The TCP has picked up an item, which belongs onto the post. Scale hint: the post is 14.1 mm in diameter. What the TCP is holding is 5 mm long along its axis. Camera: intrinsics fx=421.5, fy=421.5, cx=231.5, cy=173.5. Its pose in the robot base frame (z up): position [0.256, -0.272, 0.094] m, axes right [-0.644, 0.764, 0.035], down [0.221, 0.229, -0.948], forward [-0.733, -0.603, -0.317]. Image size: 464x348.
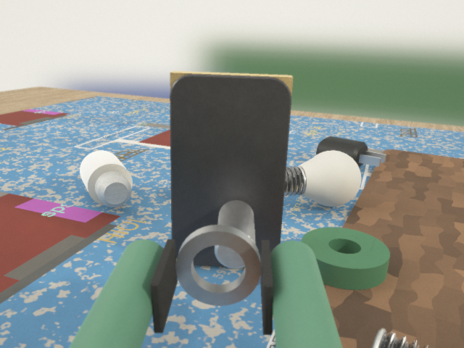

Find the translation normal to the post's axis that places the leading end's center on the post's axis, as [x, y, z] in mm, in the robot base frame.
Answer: [-3.0, 3.7, -3.0]

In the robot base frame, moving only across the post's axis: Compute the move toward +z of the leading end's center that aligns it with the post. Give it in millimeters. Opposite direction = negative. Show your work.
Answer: Move to the right ≈ 4.9 mm, along [-0.63, 0.78, -0.03]
Move further from the camera ≈ 2.9 mm, along [0.02, -0.02, -1.00]
z: 4.9 × -0.03 + 2.9 × -1.0 = -3.0 mm
Answer: -3.0

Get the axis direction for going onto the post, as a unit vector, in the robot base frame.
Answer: [-0.78, -0.63, 0.00]

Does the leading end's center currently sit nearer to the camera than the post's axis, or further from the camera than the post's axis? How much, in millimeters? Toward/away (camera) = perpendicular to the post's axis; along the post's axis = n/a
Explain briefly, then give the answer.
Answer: Leading end at (219,261), post at (235,252)
Gap along the axis ≈ 12.0 mm
Pushed straight on, it lands at (221,243)
Its miss has a component of 7.7 px nearer to the camera
Scale that way ≈ 2.66 px/mm
Offset = 7.7 / 2.66 = 2.9 mm
Answer: Nearer, 2.9 mm

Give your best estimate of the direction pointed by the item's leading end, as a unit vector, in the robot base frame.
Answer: [-0.79, -0.62, 0.00]

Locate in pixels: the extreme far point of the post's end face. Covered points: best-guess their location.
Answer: (234,267)

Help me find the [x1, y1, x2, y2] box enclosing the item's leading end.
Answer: [178, 224, 260, 296]

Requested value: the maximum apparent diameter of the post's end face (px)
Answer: 35 px

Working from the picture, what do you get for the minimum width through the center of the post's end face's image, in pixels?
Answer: 31 px

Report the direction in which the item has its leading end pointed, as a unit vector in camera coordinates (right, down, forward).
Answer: [0.04, -0.32, 0.95]

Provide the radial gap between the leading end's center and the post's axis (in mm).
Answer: 5.7 mm
